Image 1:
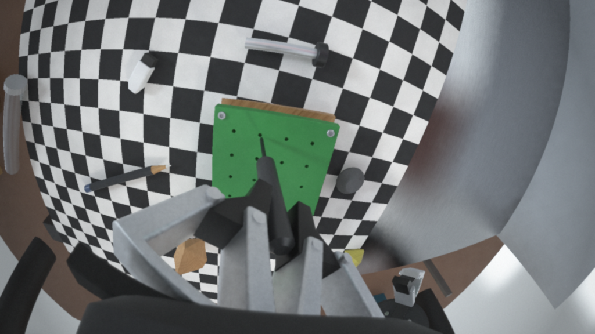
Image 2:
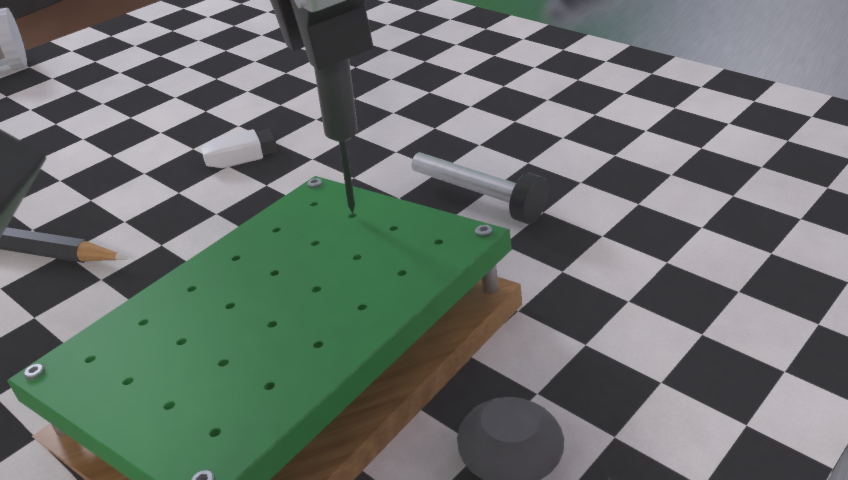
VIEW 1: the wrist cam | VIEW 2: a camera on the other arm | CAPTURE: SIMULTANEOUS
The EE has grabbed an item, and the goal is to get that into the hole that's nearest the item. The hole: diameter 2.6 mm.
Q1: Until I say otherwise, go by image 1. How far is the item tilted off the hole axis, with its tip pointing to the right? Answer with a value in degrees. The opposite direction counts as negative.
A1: -10
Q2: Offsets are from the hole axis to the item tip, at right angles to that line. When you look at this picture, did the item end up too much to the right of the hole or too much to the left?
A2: right
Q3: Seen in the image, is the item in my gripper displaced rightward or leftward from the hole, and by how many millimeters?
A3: Rightward, 1.0 mm
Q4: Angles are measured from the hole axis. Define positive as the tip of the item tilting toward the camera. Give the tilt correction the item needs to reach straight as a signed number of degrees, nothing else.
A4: -3
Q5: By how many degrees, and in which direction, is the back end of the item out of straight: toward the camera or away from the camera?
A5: 3°, away from the camera
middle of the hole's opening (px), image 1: [260, 135]
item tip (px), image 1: [261, 136]
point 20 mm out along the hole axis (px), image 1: [256, 147]
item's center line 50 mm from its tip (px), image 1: [269, 185]
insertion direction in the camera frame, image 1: [-0.07, -0.48, 0.87]
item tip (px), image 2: [352, 213]
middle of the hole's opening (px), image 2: [352, 215]
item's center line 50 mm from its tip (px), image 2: [333, 77]
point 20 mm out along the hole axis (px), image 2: [340, 160]
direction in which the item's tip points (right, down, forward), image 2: [0.05, 0.73, 0.68]
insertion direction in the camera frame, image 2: [0.14, 0.83, 0.54]
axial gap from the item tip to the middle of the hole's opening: 1.5 mm
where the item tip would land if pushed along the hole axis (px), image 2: [353, 216]
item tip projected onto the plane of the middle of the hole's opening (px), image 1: [261, 136]
